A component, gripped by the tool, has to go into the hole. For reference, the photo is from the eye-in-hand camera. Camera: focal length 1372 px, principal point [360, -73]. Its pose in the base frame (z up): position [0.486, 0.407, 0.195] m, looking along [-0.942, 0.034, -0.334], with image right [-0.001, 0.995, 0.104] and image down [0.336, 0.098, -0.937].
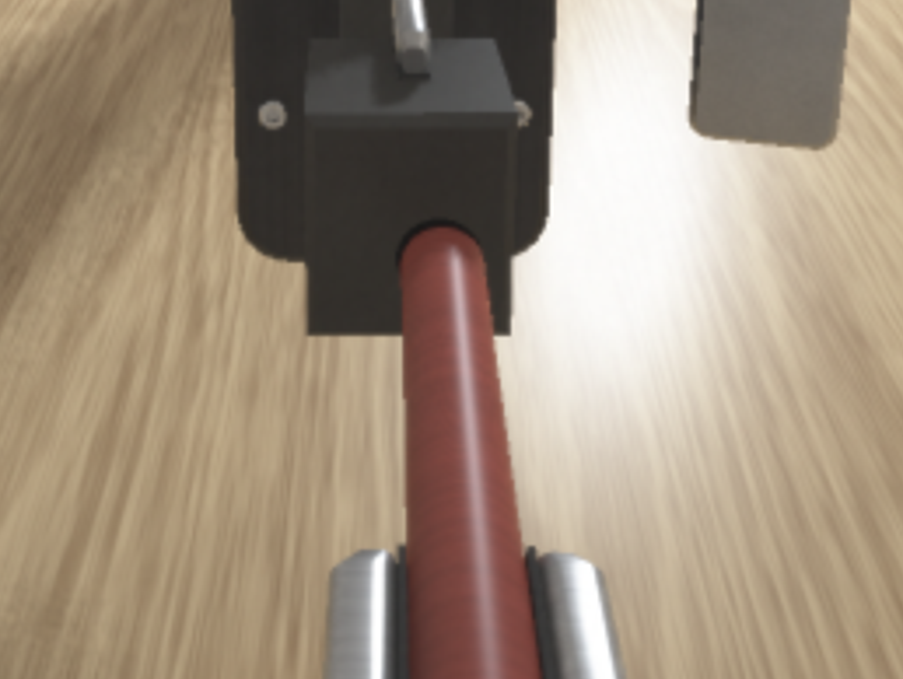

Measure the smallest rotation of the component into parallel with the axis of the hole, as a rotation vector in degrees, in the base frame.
[0, 0, 2]

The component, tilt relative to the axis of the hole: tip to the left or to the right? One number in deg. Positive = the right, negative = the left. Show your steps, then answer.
Tip at [442, 265]
50 mm back along its center line: [467, 594]
If it were straight, that would be at [488, 594]
The difference has a component of 20.5 px to the left
At about 13.64 px/mm, that's 20.5 / 13.64 = 1.5 mm
Its tail end leans asin(1.5 / 50) = 2° that way, so its tip points to the right
Final answer: +2

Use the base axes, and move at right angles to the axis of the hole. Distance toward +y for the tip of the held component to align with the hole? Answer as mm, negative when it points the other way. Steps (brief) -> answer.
Move to the right ≈ -0.3 mm, along [-0.02, 0.97, 0.24]
Move further from the camera ≈ 4.3 mm, along [0.09, 0.24, -0.97]
y: -0.3 × 0.97 + 4.3 × 0.24 = 0.7 mm
Final answer: +0.7

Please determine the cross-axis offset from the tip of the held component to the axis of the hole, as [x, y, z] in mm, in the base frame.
[0.4, 0.8, -4.2]

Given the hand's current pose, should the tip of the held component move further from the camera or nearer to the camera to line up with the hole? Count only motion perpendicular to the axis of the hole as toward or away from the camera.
Further

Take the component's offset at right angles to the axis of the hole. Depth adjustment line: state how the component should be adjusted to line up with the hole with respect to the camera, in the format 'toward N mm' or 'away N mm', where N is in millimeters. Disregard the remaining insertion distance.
away 4.3 mm
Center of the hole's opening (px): [438, 258]
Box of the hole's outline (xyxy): [396, 219, 481, 297]
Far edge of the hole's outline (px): [444, 297]
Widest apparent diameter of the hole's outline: 86 px
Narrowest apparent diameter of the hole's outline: 78 px
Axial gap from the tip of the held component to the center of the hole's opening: 9.8 mm
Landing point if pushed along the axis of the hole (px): [436, 224]
